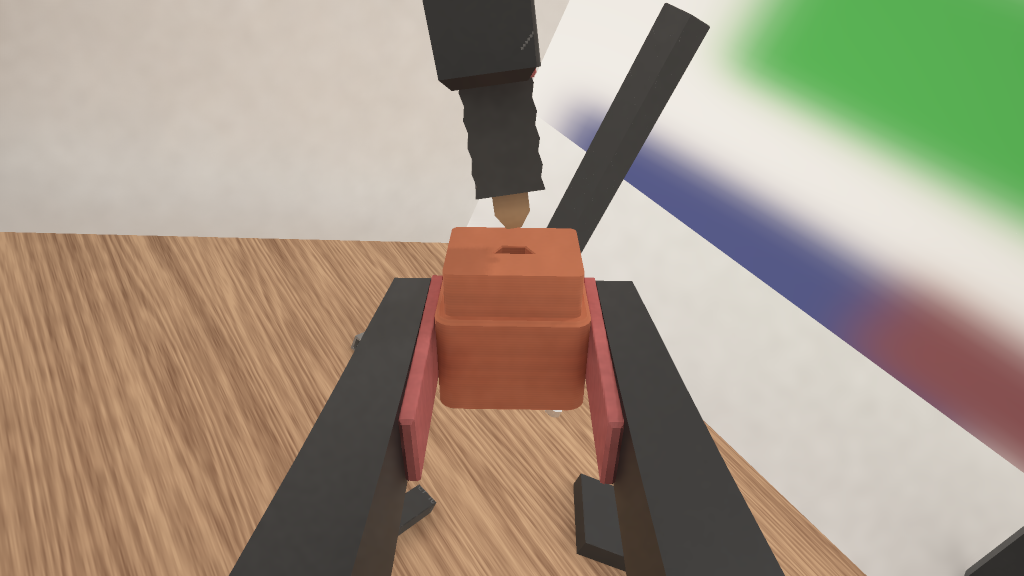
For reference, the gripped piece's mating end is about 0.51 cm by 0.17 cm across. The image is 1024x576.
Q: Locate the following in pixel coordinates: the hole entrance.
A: (513, 249)
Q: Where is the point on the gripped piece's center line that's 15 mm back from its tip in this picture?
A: (499, 122)
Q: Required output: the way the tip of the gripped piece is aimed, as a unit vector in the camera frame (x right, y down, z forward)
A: [0.13, 0.91, 0.39]
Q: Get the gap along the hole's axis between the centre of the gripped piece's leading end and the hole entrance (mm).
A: 4.5 mm
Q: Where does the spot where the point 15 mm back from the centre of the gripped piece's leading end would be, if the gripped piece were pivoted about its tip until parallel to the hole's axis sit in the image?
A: (515, 124)
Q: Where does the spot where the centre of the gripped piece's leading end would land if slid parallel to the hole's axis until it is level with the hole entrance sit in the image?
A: (513, 254)
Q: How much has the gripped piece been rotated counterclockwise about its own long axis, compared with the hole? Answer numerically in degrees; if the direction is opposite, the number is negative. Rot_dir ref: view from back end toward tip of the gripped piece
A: +4.7
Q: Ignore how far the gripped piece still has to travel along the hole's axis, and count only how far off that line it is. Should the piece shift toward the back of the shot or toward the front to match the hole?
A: Toward the back
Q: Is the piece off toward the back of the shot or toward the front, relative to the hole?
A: Toward the front
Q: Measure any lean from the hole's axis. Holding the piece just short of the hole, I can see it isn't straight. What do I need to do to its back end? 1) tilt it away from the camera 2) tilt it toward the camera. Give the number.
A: 2
